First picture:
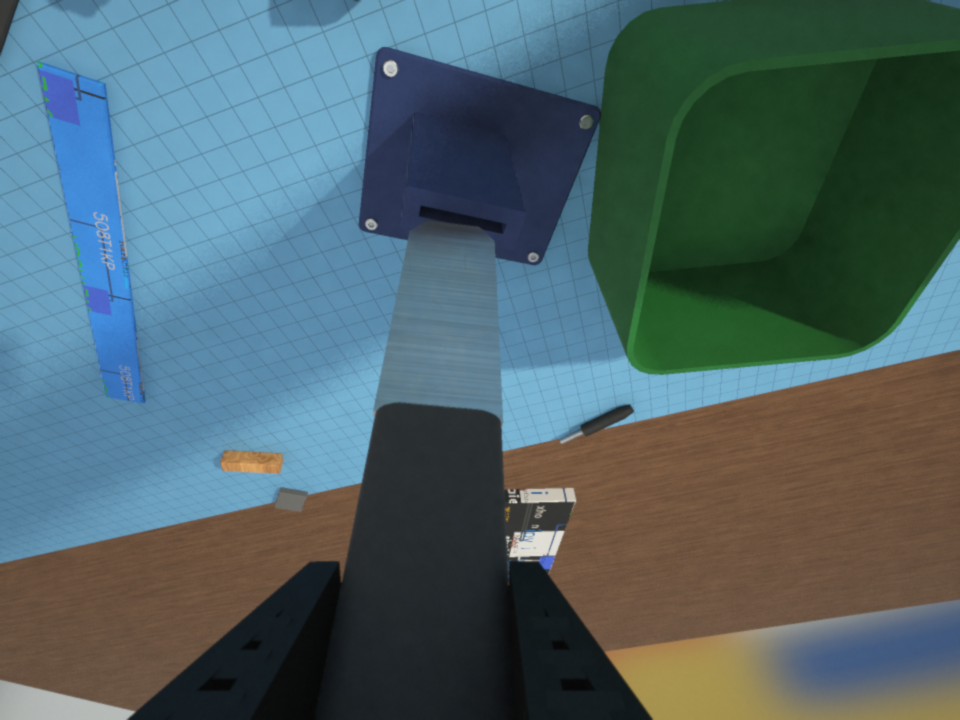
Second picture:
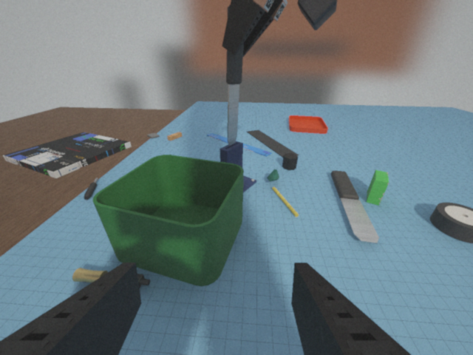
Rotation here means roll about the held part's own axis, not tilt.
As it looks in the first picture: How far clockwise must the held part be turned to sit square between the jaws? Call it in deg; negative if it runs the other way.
-8
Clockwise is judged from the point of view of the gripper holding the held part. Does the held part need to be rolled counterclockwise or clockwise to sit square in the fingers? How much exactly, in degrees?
counterclockwise, 8 degrees
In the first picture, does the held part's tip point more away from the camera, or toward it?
away
